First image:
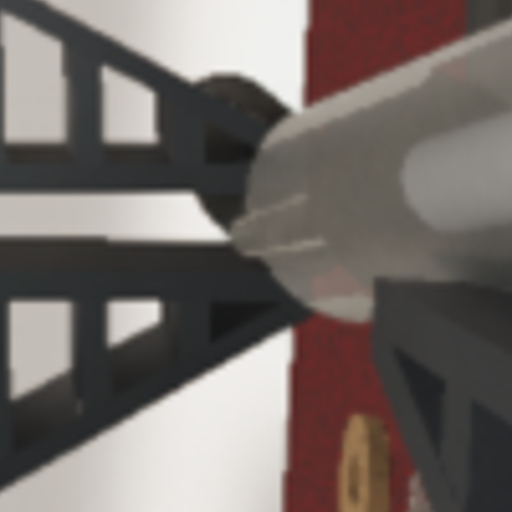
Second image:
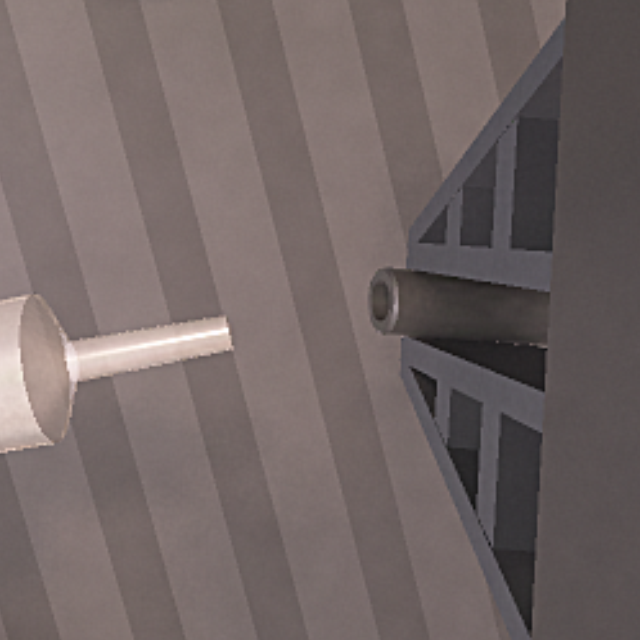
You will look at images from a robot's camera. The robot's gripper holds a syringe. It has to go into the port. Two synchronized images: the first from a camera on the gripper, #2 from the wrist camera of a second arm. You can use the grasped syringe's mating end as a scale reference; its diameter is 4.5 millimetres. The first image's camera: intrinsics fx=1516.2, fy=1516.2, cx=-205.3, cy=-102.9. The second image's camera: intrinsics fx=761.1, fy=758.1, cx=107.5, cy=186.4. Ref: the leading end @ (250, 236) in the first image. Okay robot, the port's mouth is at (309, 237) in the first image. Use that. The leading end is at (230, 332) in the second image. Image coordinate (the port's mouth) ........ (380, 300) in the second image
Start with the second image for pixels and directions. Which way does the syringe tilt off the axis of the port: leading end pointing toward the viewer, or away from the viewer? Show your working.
If it were straight, the syringe would be seen about 76° from end-on
It's seen about 94° from end-on
Its back end leans 94 - 76 = 18° away from the viewer, so its leading end points toward the viewer
So: Toward

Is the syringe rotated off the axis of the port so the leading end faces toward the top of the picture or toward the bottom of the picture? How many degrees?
Up, 15°

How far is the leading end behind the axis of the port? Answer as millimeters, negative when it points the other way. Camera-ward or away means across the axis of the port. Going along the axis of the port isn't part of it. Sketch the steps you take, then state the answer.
The second image: leading end at (230, 332), port at (380, 300)
The first image: leading end at (250, 236), port at (309, 237)
Let g be the gap along the axis, d the offset away from the second image's camera, and s the offset downward in the second image
s ≈ 4.7 mm
In the second image it looks 15.2 mm out along the axis: 0.91 g + 0.41 d - 0.01 s = 15.2
In the first image it looks -4.2 mm across the axis (right is positive): 0.87 d + 0.49 s = -4.2
Solving: g = 20.1 mm, d = -7.5 mm
So: -7.5

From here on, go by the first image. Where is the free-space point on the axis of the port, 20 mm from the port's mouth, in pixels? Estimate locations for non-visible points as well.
(342, 281)

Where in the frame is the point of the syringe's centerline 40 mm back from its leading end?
(477, 176)

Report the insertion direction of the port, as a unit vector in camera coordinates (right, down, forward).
[0.18, 0.02, 0.98]

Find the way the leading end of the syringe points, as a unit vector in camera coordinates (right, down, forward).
[-0.09, 0.31, 0.95]

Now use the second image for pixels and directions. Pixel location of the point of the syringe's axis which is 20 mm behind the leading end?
(55, 364)

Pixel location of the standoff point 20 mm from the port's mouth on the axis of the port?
(217, 289)

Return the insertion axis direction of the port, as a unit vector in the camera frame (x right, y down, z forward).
[0.99, 0.08, 0.07]

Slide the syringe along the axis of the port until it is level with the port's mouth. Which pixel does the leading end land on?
(409, 343)

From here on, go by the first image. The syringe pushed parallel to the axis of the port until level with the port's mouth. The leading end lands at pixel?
(228, 198)

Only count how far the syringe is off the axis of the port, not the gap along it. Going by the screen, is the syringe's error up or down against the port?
The error is up on the screen.

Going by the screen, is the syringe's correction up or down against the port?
The correction is down on the screen.
